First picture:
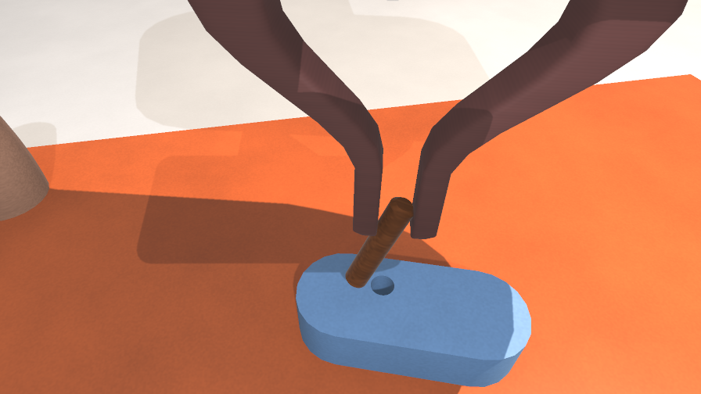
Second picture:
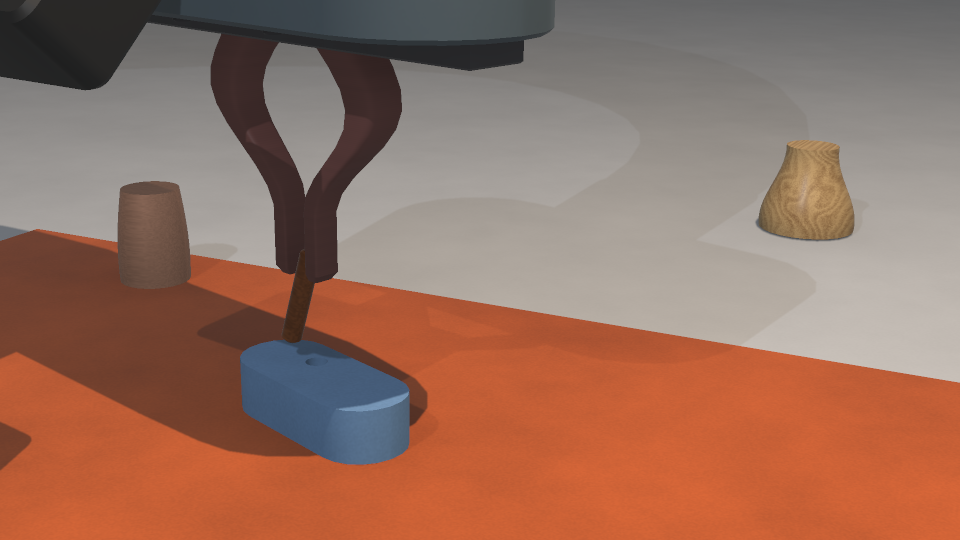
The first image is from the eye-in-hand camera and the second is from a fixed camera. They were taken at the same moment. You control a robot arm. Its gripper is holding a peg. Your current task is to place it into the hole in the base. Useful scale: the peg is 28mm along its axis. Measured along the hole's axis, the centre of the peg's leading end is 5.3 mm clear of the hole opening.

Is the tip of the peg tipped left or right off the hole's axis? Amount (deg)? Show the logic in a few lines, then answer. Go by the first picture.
Tip at [354, 279]
20 mm back along its center line: [388, 228]
If it were straight, that would be at [357, 223]
The difference has a component of 31.6 px right
At about 4.82 px/mm, that's 31.6 / 4.82 = 6.6 mm
Its back end leans asin(6.6 / 20) = 19° that way, so its tip points left
Final answer: 19° left

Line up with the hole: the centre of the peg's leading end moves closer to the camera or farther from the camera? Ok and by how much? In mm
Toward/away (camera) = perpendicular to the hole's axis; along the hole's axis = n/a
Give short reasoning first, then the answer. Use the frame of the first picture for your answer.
The first picture: tip at [354, 279], hole at [382, 285]
The second picture: tip at [291, 339], hole at [316, 361]
Let g be the gap along the axis, d the offset away from the first picture's camera, and s the offset to the right in the first picture
s ≈ -6.8 mm
In the first picture it looks 0.3 mm out along the axis: 0.57 g + 0.82 d + 0.04 s = 0.3
In the second picture it looks 6.2 mm out along the axis: 0.93 g + 0.23 d - 0.29 s = 6.2
Solving: g = 5.3 mm, d = -3.0 mm
Final answer: 3.0 mm farther

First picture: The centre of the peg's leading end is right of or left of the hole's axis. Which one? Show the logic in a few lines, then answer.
Tip at [354, 279], hole at [382, 285]
Gap along the axis ≈ 5.3 mm
Pushed straight in, it lands at [354, 292]
Its miss has a component of 27.5 px left
Scale that way ≈ 4.01 px/mm
Offset = 27.5 / 4.01 = 6.9 mm
Final answer: left
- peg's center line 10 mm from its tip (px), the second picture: [298, 308]
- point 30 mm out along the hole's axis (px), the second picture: [313, 253]
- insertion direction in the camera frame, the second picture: [-0.01, 0.95, 0.30]
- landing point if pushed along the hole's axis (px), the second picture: [291, 357]
